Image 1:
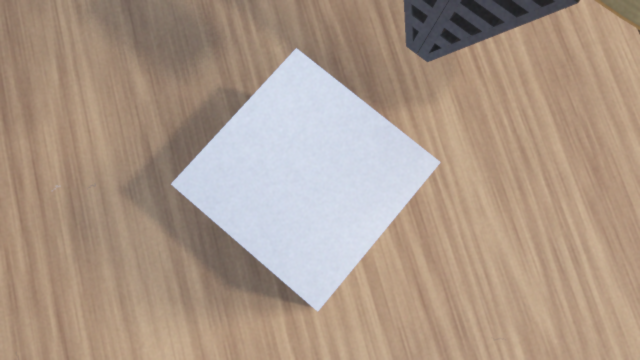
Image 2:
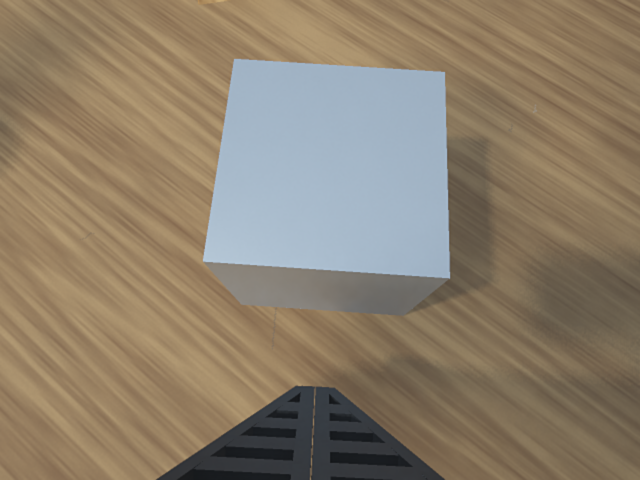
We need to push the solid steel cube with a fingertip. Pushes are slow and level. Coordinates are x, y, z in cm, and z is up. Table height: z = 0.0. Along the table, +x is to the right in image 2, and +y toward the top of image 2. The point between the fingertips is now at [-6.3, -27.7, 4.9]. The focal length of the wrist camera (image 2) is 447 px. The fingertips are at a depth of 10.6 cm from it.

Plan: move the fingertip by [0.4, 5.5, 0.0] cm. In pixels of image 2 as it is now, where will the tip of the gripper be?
[328, 201]

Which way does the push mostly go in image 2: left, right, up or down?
up

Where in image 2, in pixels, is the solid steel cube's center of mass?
[329, 203]

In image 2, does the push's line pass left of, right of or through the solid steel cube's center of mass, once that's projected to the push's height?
Through it

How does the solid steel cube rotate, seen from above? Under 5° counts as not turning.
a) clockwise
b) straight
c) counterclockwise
b

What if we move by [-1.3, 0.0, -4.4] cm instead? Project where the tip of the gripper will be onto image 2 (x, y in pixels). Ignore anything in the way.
[275, 408]

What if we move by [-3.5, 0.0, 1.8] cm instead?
[136, 423]

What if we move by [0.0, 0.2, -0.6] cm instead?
[313, 407]

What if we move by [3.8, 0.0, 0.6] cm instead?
[480, 418]

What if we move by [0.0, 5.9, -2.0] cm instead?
[314, 215]
